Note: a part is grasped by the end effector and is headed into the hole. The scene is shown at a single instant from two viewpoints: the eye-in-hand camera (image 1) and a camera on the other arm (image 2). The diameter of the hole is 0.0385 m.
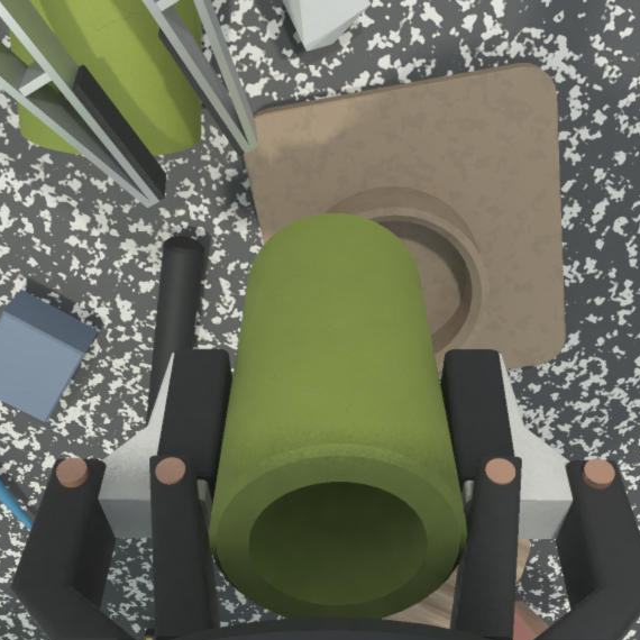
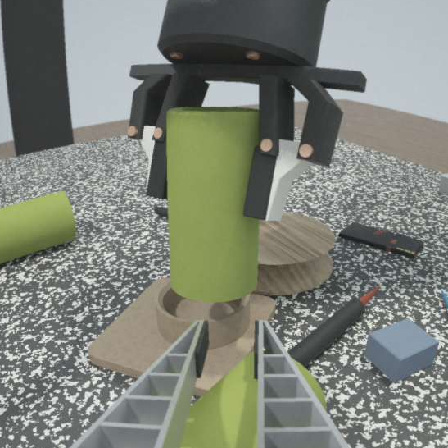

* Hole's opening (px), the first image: (392, 301)
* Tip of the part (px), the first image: (334, 294)
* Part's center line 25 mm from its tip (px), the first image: (335, 359)
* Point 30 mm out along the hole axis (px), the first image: (399, 362)
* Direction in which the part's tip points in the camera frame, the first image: [-0.02, -0.60, 0.80]
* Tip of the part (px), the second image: (213, 282)
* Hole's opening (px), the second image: (201, 295)
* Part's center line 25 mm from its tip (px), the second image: (213, 227)
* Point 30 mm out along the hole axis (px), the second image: (198, 238)
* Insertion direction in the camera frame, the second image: [-0.01, 0.87, 0.48]
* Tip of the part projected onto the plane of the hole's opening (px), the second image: (215, 312)
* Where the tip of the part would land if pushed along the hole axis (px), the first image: (334, 265)
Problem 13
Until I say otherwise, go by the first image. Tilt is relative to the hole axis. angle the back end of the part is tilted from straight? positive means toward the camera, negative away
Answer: -5°
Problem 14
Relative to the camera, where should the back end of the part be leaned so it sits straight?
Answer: Toward the camera
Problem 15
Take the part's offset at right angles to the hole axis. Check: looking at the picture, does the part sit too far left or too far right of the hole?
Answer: Too far left
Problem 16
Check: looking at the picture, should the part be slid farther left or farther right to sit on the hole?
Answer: Farther right
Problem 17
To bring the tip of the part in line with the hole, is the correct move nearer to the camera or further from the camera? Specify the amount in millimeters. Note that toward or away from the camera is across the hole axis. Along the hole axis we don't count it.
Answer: 9.9 mm further
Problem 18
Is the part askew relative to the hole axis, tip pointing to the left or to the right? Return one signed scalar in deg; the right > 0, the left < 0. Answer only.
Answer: -1
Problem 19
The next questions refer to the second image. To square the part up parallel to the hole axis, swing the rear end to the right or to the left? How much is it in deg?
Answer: 2 degrees left
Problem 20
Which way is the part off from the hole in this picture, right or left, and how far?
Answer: Right, 5.8 mm
